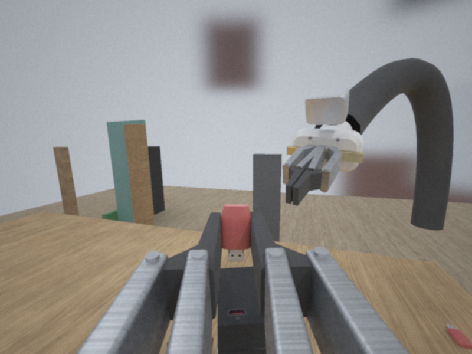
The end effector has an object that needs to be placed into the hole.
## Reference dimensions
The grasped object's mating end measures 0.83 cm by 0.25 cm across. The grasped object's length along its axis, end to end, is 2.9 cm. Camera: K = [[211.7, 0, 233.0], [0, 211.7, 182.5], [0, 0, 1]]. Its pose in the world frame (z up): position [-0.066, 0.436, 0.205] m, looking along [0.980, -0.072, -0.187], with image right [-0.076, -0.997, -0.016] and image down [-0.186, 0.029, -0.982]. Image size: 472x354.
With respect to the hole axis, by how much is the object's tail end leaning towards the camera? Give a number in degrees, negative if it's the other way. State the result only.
-6.8

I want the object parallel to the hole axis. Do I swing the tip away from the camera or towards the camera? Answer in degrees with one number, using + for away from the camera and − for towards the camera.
6.8

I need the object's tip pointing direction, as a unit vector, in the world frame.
[-0.12, 0.02, -0.99]

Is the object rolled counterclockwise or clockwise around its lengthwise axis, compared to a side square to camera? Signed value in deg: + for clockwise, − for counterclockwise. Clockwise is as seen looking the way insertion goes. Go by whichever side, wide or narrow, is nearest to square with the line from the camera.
-0.6

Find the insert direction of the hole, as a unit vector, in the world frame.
[0.00, 0.00, -1.00]

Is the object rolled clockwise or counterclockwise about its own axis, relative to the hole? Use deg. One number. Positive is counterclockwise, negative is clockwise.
-4.4

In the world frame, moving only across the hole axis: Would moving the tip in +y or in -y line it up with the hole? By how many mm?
0.0 mm

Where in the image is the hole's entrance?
[236, 312]

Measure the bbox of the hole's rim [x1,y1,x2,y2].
[228, 309, 245, 315]

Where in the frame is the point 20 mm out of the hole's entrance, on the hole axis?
[236, 278]

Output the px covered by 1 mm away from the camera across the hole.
1.5

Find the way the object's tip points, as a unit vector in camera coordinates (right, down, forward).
[0.00, 1.00, 0.07]

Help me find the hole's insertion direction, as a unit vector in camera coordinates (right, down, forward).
[0.02, 0.98, 0.19]

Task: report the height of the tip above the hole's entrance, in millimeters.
30.2 mm

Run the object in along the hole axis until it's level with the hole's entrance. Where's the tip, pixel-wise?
[236, 312]

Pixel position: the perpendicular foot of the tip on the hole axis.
[236, 260]
